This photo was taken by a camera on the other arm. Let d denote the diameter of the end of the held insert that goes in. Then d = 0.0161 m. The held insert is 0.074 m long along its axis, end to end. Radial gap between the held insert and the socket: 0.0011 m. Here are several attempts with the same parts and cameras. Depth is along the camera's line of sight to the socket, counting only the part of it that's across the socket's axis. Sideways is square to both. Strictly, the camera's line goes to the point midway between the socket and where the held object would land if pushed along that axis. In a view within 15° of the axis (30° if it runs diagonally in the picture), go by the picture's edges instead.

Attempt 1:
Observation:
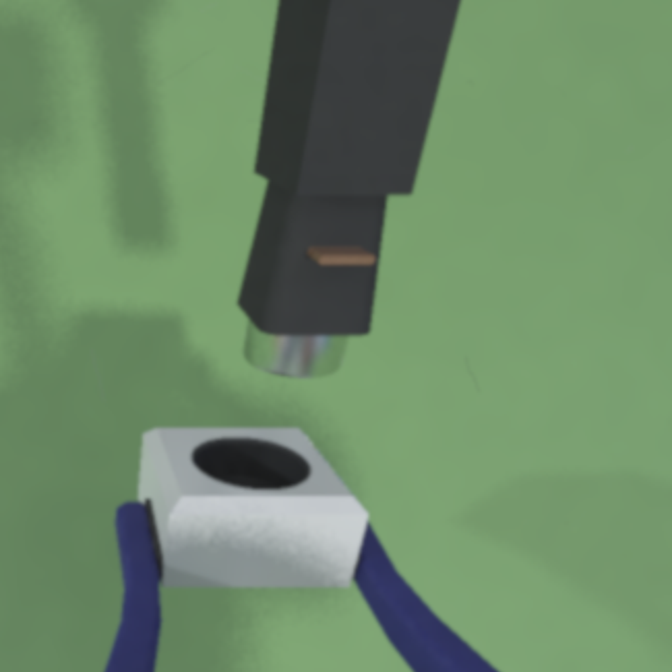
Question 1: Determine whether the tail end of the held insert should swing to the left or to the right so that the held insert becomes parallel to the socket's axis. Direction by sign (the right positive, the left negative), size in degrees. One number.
0
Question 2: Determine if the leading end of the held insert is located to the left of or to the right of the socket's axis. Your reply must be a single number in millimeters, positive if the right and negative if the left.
3.8
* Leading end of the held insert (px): (291, 360)
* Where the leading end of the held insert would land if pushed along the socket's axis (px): (276, 443)

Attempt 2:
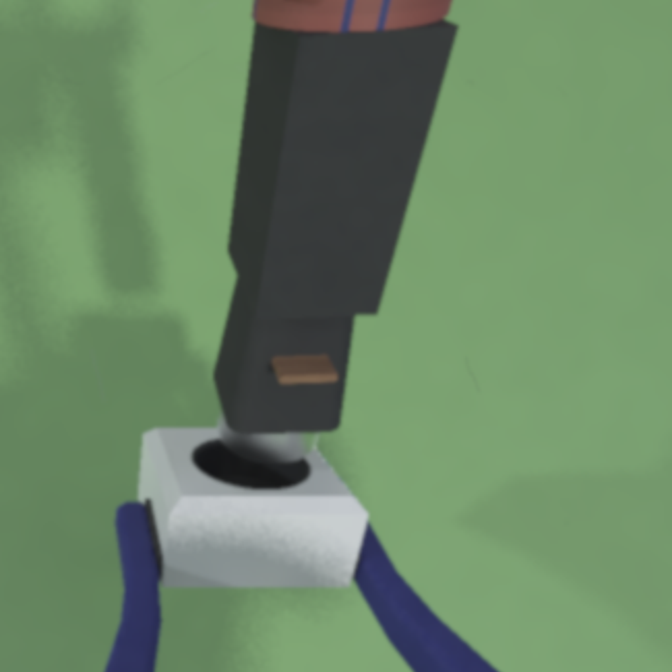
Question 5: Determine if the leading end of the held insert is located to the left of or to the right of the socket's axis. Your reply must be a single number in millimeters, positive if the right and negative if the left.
1.9
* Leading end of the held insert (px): (266, 434)
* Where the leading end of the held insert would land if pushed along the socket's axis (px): (261, 459)

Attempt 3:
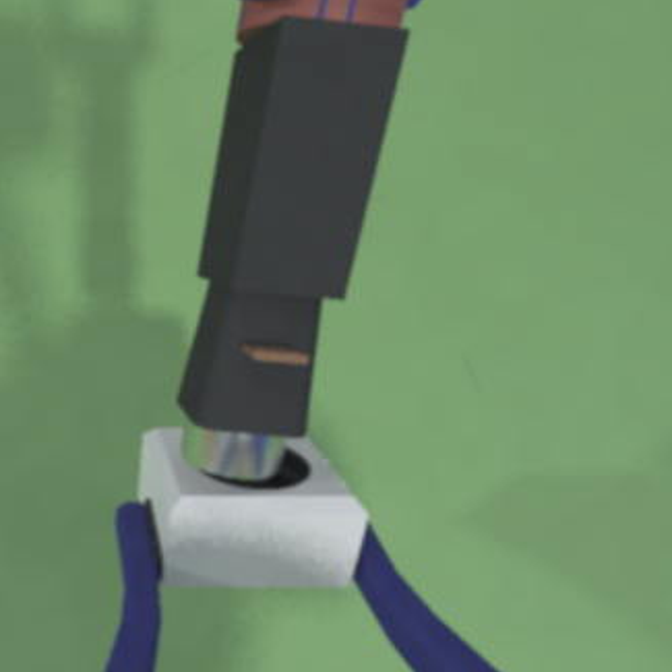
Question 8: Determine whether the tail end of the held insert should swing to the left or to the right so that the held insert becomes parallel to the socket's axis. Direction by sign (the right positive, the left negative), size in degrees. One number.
-3
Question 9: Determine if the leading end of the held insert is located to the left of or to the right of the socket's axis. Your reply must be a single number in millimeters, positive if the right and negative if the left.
-3.4
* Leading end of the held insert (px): (228, 461)
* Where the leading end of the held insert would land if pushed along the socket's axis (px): (226, 472)

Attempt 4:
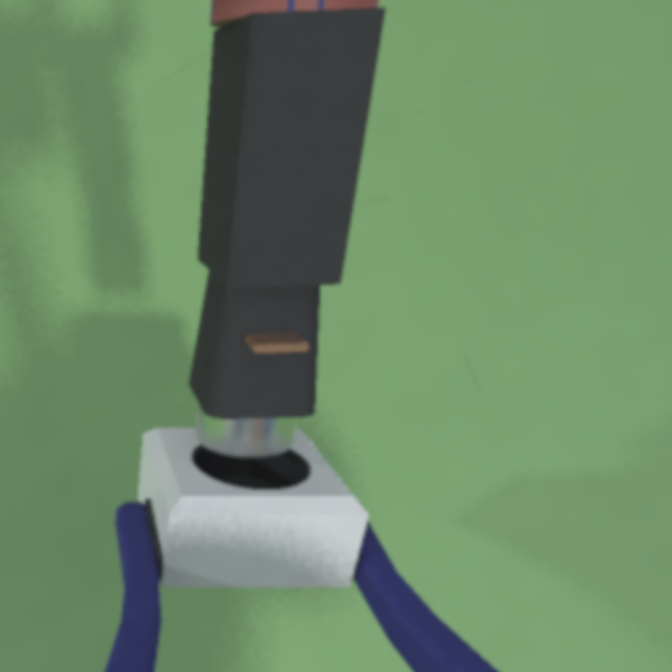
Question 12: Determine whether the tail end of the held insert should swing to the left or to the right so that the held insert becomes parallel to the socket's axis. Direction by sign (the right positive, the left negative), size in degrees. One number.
2
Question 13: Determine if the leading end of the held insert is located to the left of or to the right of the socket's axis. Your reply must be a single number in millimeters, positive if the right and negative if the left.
-1.6
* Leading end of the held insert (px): (243, 438)
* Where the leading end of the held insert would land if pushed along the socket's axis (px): (240, 456)

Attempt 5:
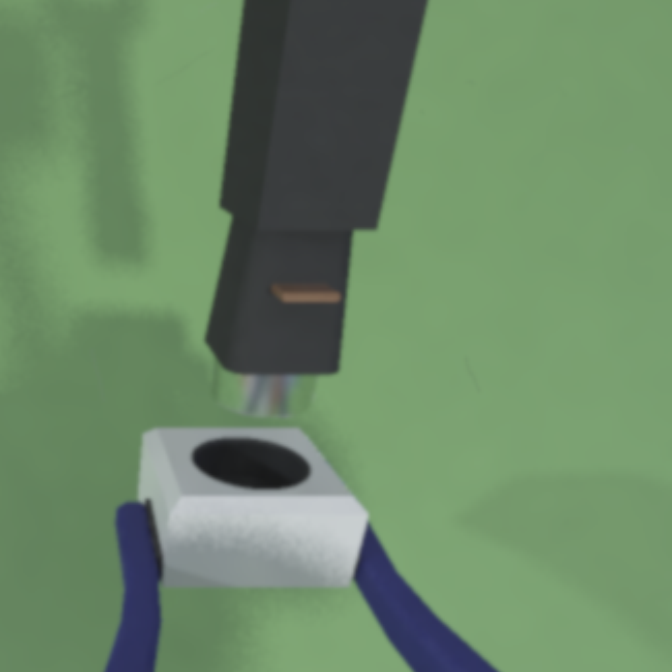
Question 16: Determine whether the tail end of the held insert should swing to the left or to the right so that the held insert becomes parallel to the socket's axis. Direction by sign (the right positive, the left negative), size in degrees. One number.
0
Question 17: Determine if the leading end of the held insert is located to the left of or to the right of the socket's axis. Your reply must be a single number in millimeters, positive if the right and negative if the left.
0.0
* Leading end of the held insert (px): (260, 398)
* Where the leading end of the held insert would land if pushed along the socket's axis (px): (250, 461)

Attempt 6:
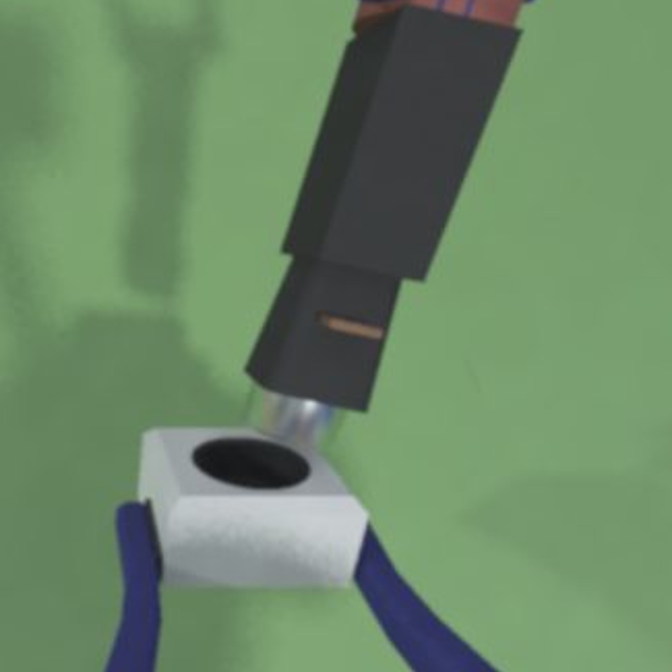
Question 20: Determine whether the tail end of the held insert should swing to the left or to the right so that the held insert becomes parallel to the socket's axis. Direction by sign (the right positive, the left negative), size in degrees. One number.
-8
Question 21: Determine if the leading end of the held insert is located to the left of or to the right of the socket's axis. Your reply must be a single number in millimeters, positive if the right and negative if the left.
5.0
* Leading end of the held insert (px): (286, 432)
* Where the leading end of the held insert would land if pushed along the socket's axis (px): (282, 453)

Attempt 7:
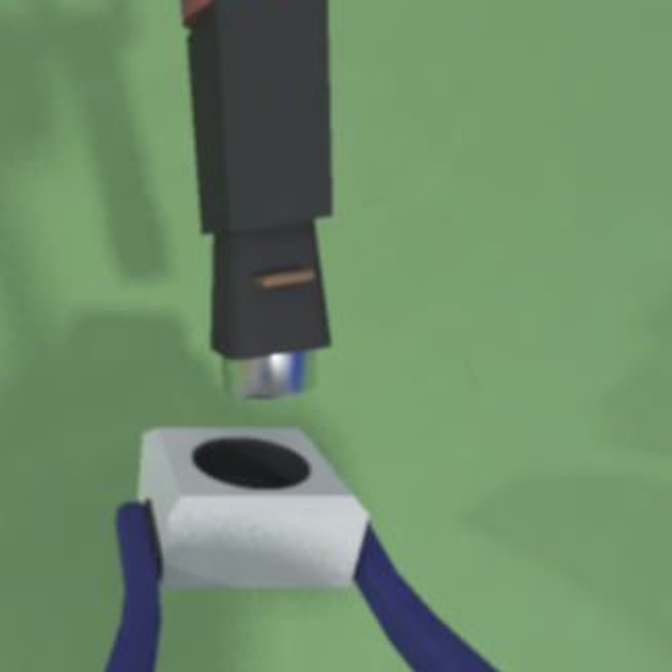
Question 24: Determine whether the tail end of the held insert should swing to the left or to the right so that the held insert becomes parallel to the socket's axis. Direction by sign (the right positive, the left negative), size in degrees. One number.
12
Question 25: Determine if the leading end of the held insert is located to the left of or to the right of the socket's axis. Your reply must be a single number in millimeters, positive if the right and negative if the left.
1.2
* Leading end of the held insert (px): (269, 388)
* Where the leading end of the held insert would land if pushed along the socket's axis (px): (262, 430)

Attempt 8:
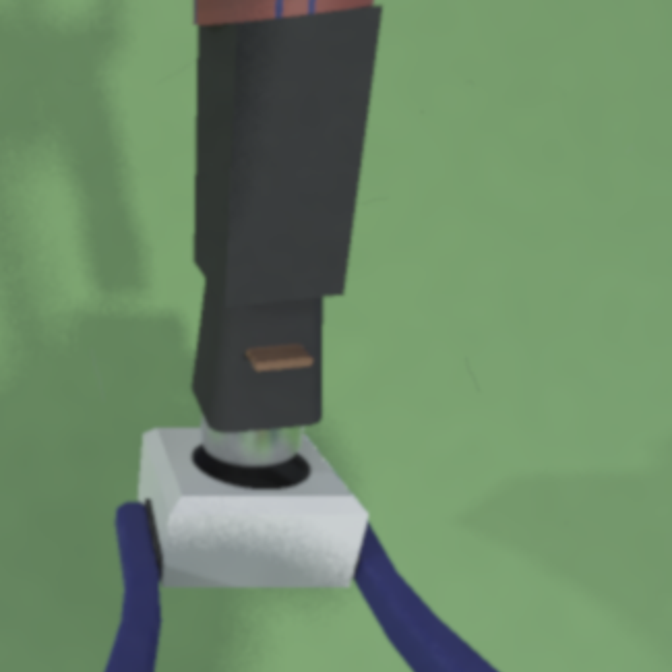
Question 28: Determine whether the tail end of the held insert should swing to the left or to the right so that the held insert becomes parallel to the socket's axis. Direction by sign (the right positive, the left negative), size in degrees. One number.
4
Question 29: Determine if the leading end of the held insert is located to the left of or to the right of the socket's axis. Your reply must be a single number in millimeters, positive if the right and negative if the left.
-0.5
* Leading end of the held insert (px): (250, 442)
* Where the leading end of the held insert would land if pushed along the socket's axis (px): (246, 462)
